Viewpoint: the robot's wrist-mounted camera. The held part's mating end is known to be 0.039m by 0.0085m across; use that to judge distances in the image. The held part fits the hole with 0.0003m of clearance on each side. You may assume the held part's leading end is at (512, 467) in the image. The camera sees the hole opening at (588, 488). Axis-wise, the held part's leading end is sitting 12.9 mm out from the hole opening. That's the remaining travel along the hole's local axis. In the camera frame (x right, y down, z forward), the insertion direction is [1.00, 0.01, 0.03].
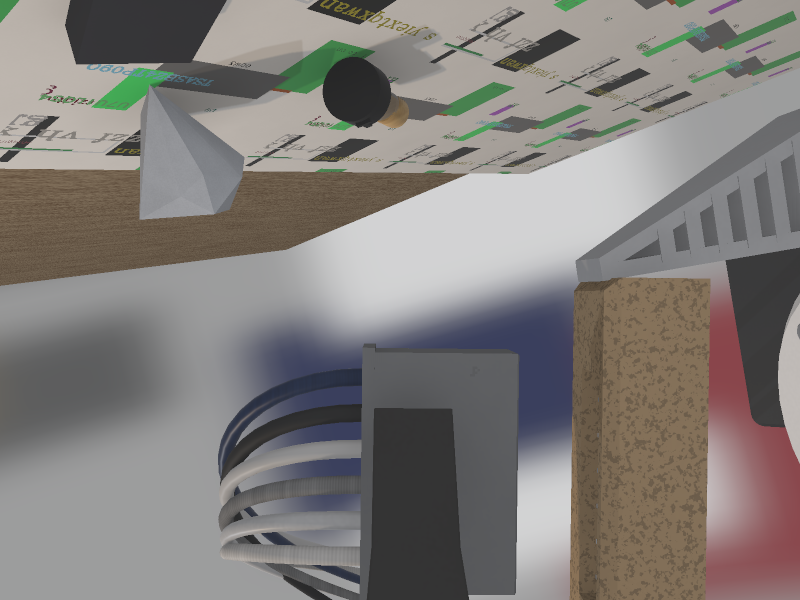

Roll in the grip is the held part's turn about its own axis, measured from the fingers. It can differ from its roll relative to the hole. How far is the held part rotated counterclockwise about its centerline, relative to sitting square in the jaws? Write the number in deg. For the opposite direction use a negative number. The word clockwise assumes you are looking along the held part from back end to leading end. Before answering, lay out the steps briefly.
Across its leading end, its midline runs from (511, 583) to (514, 351)
Square in the fingers, that would run from (524, 594) to (503, 362)
So it's rolled about 31° clockwise
Answer: -31
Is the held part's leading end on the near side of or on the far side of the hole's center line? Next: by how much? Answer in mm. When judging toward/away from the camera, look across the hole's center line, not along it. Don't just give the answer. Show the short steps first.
Leading end at (512, 467), hole at (588, 488)
Gap along the axis ≈ 12.9 mm
Pushed straight in, it lands at (589, 468)
Its miss has a component of 2.0 px to the near side
Scale that way ≈ 1.83 px/mm
Offset = 2.0 / 1.83 = 1.1 mm
Answer: 1.1 mm to the near side
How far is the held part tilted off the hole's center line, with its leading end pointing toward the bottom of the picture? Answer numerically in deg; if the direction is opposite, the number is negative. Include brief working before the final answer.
Leading end at (512, 467)
20 mm back along its center line: (393, 466)
If it were straight, that would be at (393, 467)
The difference has a component of 0.2 px toward the top of the picture
At about 6.19 px/mm, that's 0.2 / 6.19 = 0.0 mm
Its back end leans asin(0.0 / 20) = 0° that way
Answer: 0
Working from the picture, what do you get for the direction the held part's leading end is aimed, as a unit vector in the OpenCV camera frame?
[1.00, 0.01, 0.02]
